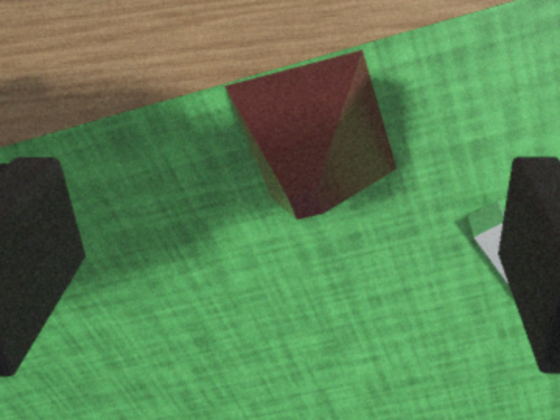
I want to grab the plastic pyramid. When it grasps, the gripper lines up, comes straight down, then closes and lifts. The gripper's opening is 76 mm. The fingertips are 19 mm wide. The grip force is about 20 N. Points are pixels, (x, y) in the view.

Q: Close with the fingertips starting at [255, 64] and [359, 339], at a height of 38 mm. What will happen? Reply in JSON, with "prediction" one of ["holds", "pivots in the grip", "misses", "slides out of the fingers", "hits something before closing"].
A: {"prediction": "misses"}
